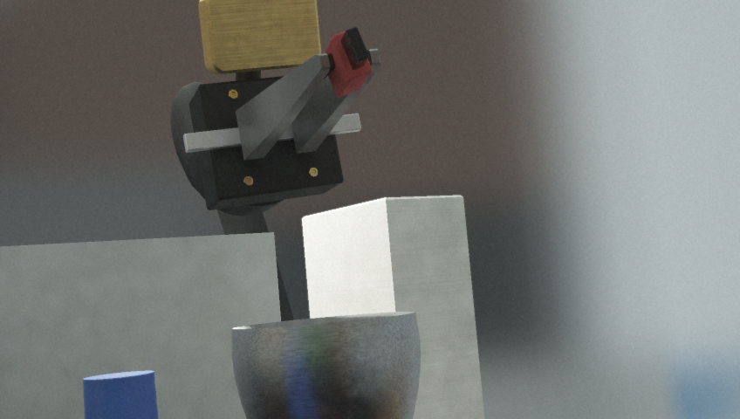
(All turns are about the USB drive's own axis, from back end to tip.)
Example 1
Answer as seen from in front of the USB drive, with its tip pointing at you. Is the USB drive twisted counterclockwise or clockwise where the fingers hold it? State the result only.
Counterclockwise

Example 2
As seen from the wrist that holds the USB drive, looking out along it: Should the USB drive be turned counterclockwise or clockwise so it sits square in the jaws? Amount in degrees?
Counterclockwise, 12.0°

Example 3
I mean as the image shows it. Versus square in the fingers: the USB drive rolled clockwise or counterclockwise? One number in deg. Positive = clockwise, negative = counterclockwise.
-12.0

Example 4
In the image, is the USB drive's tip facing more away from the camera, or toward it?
Toward

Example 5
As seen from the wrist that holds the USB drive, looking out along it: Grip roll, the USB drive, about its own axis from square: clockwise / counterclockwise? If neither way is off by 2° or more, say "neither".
Clockwise
